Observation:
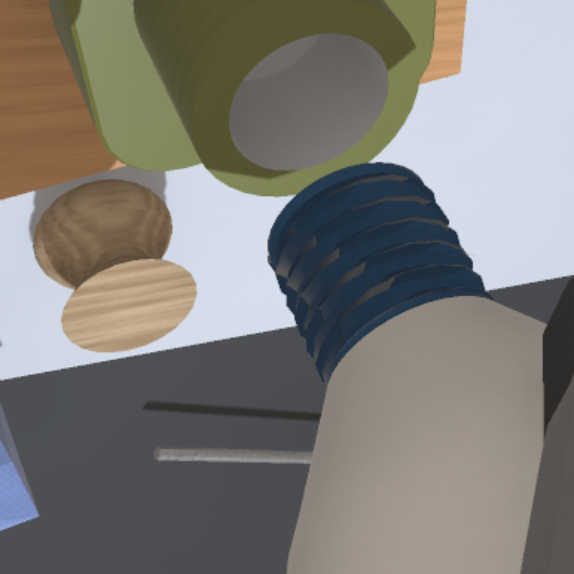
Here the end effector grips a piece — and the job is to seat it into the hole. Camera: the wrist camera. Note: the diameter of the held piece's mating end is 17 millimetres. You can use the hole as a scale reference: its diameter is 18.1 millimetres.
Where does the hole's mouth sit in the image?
[311, 105]
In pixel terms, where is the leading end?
[348, 221]
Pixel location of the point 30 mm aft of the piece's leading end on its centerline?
[486, 491]
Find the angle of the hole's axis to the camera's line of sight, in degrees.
45°
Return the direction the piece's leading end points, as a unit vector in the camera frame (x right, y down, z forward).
[-0.42, -0.70, 0.58]
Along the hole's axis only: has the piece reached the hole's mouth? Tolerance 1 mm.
No
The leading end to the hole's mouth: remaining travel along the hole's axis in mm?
16.9 mm
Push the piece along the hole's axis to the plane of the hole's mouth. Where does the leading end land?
[284, 114]
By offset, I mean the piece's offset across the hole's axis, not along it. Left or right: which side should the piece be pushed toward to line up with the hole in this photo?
right
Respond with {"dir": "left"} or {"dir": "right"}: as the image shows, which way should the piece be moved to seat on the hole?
{"dir": "right"}
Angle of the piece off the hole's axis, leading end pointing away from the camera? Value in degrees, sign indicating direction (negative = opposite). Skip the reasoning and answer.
-1
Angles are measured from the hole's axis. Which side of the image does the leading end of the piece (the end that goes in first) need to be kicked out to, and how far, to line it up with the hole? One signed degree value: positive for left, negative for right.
3°
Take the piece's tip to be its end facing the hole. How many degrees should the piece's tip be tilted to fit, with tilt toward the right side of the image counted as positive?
-3°
